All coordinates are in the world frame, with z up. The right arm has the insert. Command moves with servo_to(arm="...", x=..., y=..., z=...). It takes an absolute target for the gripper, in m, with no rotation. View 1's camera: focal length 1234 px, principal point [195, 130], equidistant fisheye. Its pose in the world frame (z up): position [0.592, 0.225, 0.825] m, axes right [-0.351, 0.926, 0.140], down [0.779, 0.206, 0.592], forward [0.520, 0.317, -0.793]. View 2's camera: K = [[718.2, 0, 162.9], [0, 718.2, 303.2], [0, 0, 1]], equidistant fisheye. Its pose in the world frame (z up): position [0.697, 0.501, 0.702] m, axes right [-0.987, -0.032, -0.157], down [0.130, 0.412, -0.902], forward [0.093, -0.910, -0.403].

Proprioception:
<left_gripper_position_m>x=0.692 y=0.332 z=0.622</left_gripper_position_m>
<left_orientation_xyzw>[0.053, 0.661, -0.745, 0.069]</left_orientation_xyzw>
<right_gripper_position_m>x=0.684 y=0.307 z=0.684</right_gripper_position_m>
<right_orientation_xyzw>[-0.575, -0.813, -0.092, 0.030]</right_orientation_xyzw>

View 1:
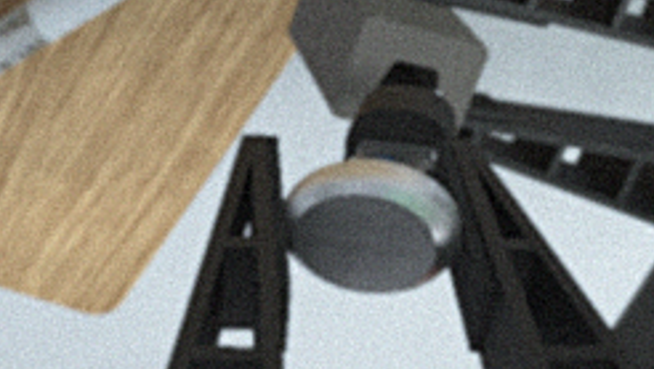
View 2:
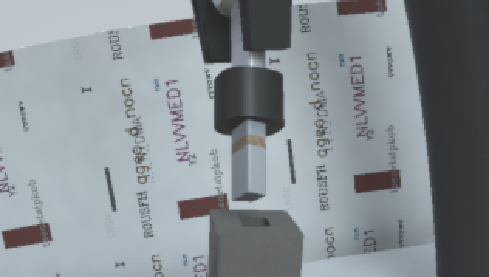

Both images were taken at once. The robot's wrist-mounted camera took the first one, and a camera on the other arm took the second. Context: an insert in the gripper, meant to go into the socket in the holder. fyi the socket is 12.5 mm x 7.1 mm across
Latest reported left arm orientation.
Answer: [0.053, 0.661, -0.745, 0.069]

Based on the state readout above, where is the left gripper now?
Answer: x=0.692 y=0.332 z=0.622
